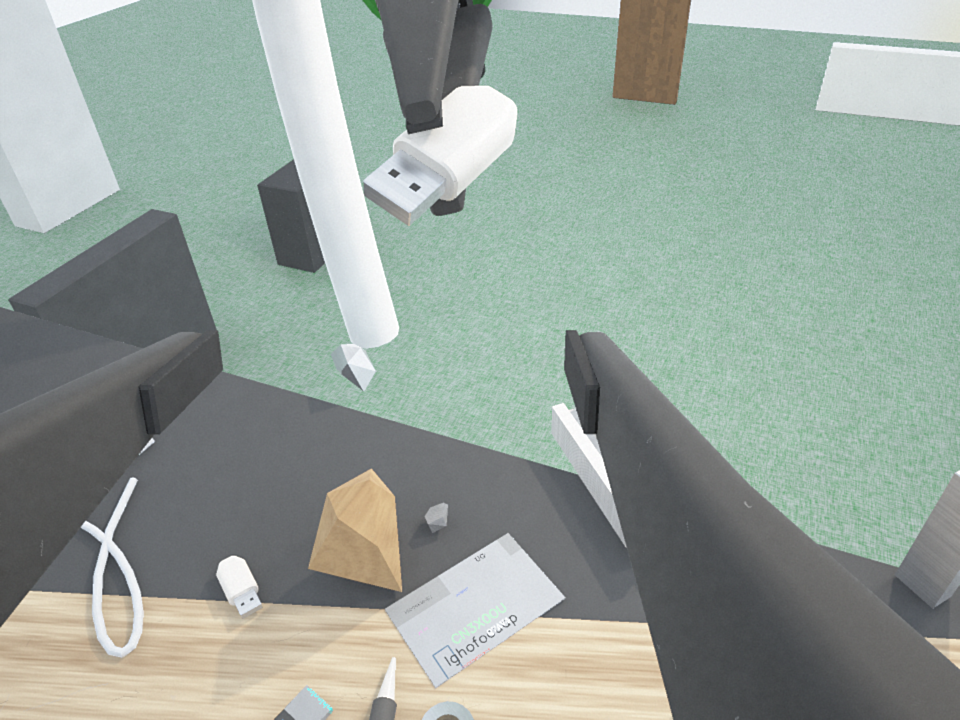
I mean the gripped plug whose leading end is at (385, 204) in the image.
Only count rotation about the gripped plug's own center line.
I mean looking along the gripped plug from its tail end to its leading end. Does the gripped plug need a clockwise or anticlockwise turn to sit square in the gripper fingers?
Clockwise
